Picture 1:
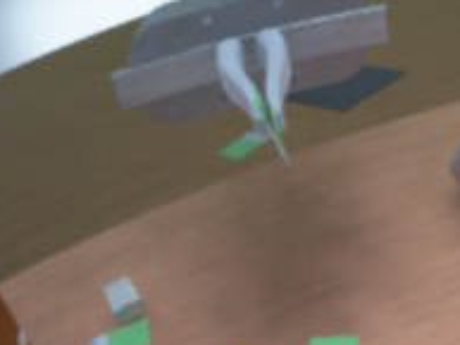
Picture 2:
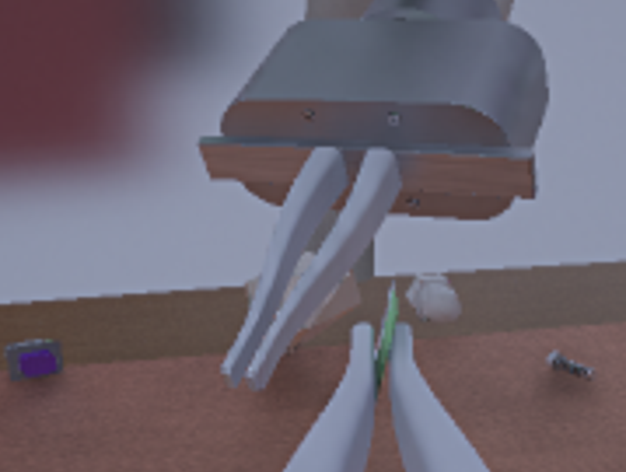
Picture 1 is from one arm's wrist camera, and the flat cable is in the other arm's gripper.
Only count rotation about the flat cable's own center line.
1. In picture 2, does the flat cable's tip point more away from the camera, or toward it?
Away

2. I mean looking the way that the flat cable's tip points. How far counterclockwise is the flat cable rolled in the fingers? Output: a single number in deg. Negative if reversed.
-15

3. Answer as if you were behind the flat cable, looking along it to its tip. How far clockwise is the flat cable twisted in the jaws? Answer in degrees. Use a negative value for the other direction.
15

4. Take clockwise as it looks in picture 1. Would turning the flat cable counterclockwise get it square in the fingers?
No

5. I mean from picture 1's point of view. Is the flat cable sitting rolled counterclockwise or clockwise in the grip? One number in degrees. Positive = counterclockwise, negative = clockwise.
15
